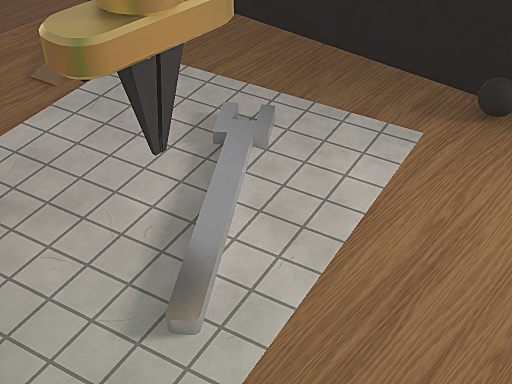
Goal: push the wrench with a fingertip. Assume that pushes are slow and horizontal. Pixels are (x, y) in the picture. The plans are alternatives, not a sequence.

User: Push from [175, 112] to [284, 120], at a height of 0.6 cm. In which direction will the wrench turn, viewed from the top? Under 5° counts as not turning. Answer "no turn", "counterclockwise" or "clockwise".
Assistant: clockwise

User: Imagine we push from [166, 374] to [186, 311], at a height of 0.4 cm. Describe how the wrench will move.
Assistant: It slides along with almost no turn.

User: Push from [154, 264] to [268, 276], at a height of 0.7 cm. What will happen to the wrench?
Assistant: It slides, and turns counterclockwise by about 20° (seen from above).

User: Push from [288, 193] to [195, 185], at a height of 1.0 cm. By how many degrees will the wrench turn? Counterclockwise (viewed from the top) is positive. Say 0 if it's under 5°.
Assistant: -17

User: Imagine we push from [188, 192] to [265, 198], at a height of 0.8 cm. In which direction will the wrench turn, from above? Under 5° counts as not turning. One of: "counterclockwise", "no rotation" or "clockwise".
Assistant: counterclockwise

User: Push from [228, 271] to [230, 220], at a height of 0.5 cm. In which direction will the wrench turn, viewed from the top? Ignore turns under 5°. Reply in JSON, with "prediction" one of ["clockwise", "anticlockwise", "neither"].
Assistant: {"prediction": "neither"}

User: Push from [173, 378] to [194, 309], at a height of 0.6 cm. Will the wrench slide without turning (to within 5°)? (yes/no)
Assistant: yes

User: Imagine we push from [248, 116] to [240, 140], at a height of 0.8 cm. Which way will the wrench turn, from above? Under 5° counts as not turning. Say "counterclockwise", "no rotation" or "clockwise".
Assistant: no rotation

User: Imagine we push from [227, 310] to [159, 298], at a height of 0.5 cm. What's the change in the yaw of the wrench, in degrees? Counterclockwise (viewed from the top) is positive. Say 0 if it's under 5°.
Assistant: -12

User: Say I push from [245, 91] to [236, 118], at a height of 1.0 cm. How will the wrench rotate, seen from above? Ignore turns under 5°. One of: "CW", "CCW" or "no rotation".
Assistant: no rotation
